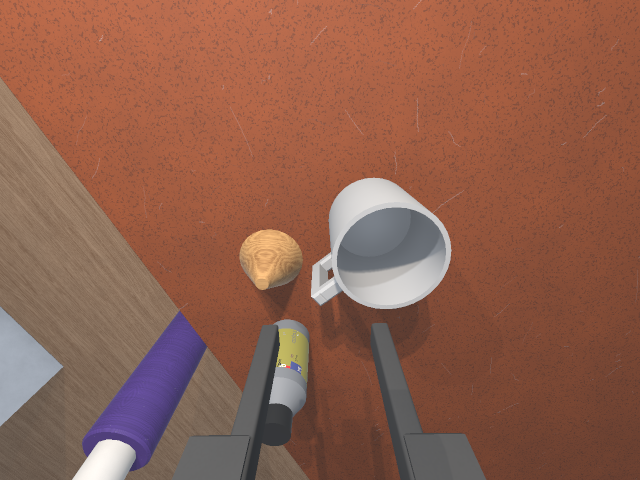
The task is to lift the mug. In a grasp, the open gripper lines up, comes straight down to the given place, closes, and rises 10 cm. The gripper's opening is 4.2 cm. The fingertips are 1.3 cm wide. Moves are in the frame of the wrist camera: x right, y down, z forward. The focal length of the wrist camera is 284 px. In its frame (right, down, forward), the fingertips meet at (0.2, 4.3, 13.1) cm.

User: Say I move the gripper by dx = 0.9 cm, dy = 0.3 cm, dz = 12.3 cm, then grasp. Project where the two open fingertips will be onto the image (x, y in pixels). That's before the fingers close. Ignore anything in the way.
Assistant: (308, 291) and (355, 291)

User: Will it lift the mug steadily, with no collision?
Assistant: No.

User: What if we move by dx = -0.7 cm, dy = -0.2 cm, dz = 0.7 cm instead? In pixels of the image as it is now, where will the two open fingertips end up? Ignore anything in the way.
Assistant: (266, 325) and (353, 324)

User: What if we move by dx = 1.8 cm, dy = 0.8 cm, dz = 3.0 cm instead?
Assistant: (319, 330) and (393, 329)

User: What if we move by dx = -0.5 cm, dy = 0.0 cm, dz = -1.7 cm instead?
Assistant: (262, 347) and (366, 346)

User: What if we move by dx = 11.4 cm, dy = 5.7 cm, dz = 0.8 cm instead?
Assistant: (513, 443) and (600, 442)
